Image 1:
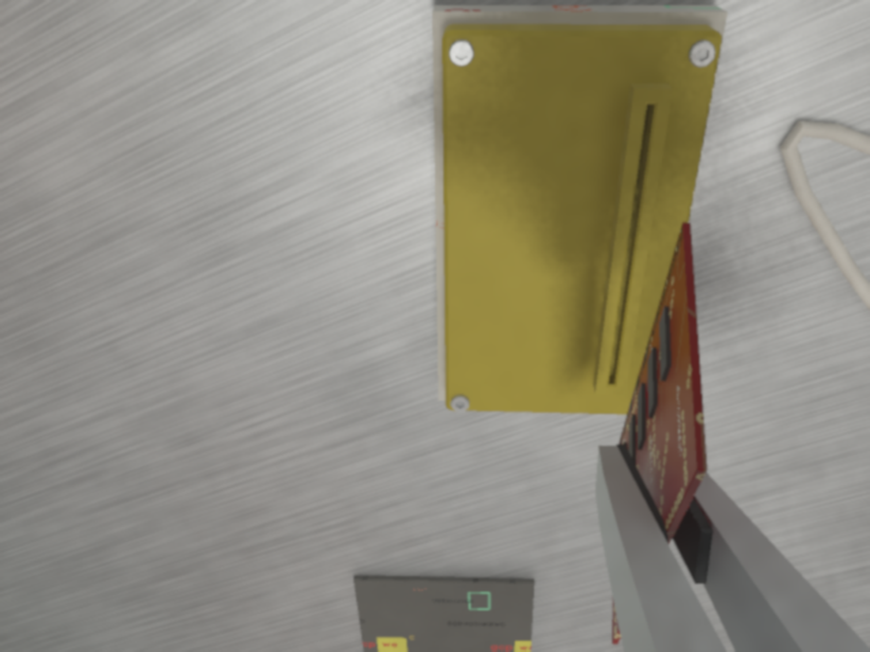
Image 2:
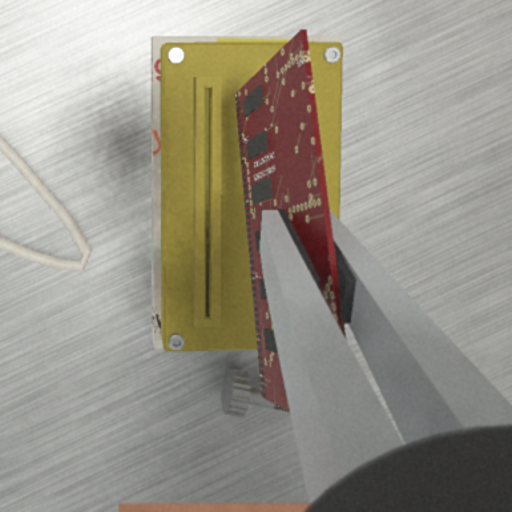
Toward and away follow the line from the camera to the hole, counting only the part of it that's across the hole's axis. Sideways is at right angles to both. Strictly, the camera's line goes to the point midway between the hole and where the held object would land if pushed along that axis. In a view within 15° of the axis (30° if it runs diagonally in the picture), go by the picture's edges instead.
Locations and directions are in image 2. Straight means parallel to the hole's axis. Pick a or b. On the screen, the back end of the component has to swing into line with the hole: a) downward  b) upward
a
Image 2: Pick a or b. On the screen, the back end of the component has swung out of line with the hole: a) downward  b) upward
b
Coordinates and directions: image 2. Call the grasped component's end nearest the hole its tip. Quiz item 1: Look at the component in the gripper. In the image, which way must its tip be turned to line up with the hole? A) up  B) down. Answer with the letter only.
A
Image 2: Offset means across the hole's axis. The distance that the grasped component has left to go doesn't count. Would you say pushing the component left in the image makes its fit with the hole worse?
No
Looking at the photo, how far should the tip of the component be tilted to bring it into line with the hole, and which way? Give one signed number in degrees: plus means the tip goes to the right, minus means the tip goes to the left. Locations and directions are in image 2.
7°
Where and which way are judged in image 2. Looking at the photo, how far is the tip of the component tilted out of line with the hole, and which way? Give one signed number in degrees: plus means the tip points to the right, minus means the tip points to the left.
-7°
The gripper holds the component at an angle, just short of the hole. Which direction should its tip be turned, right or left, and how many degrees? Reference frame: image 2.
Right, 7 degrees
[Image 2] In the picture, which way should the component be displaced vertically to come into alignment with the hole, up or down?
Down
